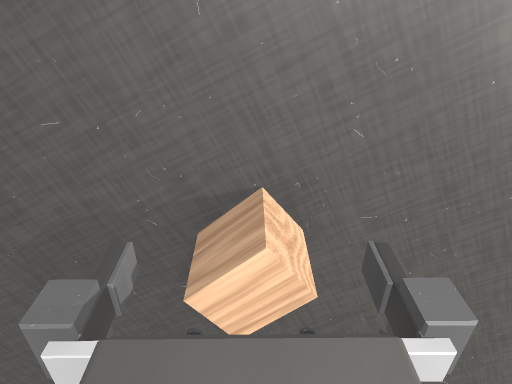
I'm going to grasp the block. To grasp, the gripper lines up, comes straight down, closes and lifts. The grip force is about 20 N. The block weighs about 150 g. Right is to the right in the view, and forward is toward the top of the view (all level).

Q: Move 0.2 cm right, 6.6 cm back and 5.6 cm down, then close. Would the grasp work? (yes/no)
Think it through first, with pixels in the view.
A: Open fingertips: (179, 273) and (329, 273)
Their height above the table: 4.2 cm
Way in: clear.
The fingers overlap it by 2.7 cm from their tips.
Width at the pads: 8.4 cm
Once gripped, the pads press on it head-on.
Weight: about 150 g
Center of mass: (250, 261), 0.5 cm horizontally from the middle of where it's gripped
The pads can hold that.
Answer: yes
